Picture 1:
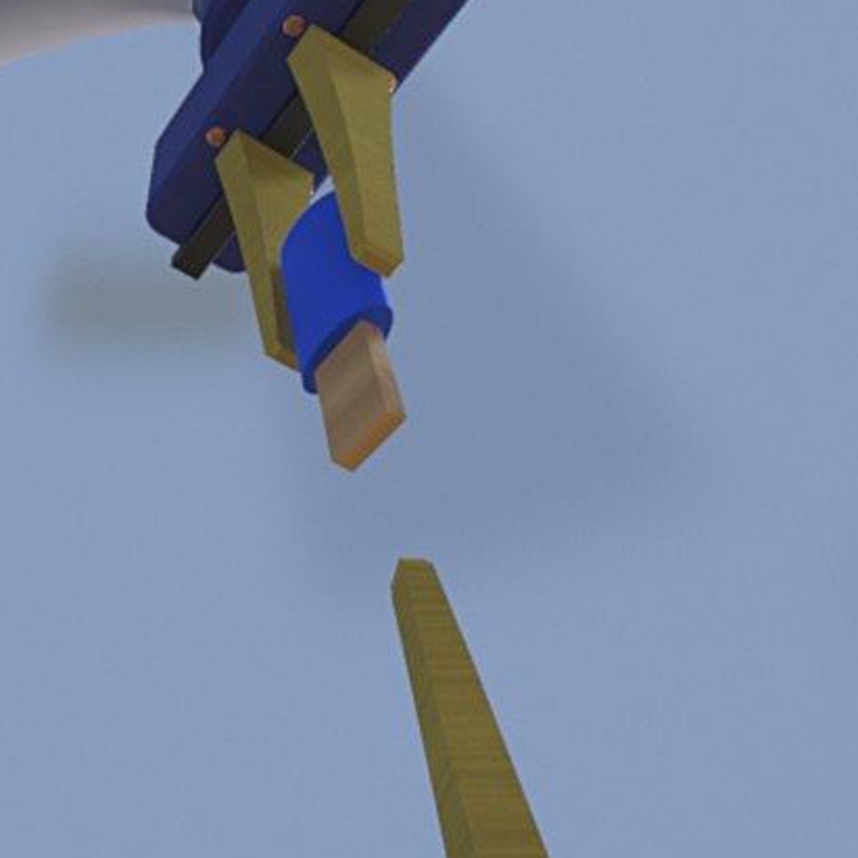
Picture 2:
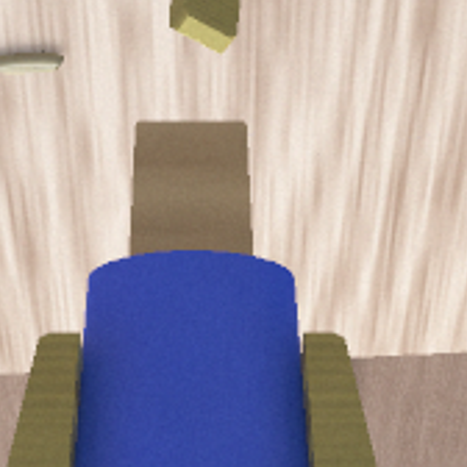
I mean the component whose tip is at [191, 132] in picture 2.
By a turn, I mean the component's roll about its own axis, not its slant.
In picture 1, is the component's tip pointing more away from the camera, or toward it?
Toward

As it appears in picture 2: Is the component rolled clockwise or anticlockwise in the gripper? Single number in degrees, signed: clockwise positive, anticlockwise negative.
0.0
